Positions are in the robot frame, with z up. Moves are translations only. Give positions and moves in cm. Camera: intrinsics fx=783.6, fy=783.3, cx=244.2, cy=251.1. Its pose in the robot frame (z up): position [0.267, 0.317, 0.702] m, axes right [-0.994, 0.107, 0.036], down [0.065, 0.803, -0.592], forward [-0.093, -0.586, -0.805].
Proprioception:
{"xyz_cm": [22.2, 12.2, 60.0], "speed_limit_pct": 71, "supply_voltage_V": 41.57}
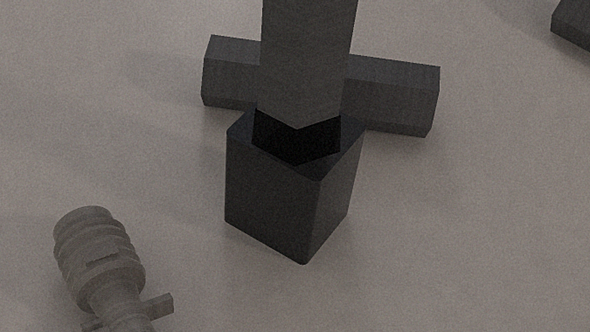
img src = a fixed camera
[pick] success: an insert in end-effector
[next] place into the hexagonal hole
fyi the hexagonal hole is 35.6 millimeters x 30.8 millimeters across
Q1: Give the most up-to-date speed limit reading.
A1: 71%
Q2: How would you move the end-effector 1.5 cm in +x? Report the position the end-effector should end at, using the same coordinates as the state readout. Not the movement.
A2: [23.7, 12.2, 60.0]
